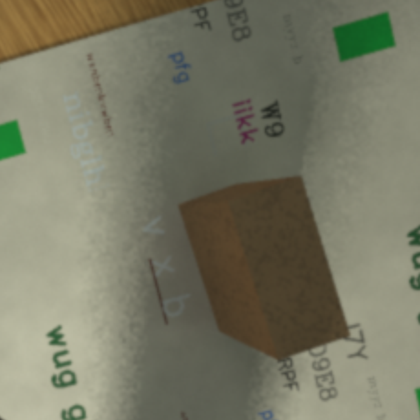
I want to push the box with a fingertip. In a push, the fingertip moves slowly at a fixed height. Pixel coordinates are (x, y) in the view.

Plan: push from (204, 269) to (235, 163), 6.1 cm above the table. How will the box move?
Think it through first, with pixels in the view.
In the view, it goes mostly up.
The center of mass is at (255, 263). Projected to the push's height, it's at (279, 267).
The push's line passes left of the center of mass.
Pushing up, left of the center of mass, turns it clockwise.
Answer: It slides, and turns clockwise by about 15° (seen from above).
